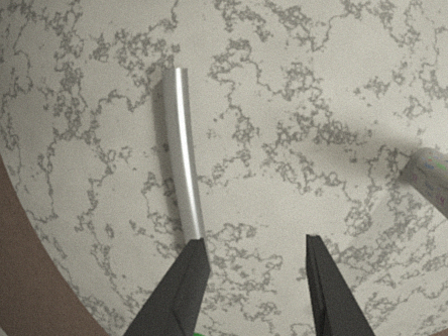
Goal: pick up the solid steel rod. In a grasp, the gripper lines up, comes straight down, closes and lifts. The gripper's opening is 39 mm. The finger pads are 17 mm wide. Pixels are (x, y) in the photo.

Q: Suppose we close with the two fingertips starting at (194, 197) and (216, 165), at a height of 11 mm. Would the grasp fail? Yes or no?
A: Yes
